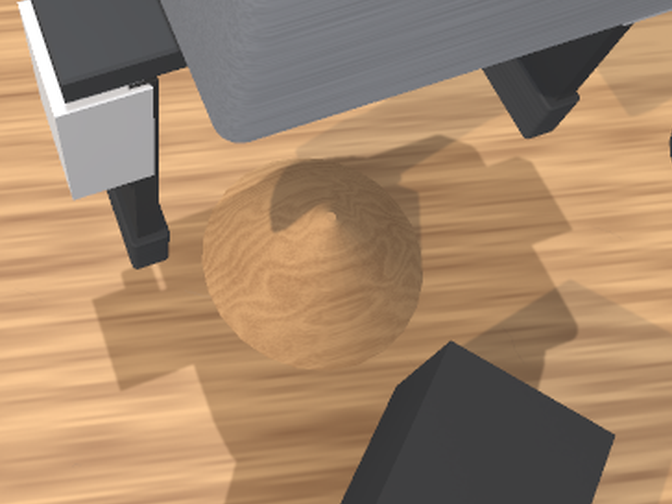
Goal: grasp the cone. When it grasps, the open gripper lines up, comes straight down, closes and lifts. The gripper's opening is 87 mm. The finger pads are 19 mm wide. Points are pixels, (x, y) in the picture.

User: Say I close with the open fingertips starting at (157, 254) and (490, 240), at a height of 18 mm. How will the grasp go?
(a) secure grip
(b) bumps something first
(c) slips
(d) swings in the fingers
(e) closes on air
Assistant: c
